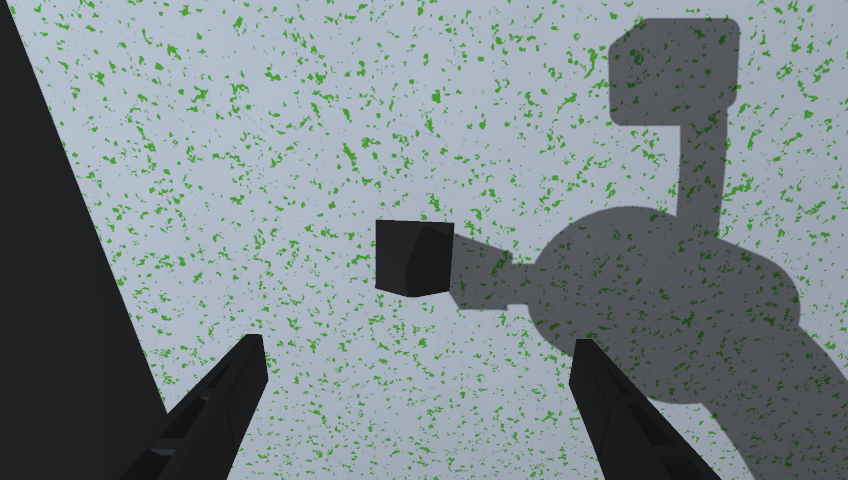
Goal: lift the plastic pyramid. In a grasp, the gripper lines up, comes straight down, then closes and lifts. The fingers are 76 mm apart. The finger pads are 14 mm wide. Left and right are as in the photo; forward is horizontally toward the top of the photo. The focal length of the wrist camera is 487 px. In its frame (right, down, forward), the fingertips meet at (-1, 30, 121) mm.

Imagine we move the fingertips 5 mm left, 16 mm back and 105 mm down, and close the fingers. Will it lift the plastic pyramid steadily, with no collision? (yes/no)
no

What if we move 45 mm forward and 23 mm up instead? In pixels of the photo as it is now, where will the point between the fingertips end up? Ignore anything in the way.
(416, 229)

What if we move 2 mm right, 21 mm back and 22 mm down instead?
(426, 368)

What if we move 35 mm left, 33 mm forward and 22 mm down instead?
(283, 202)

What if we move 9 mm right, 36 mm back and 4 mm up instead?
(451, 477)
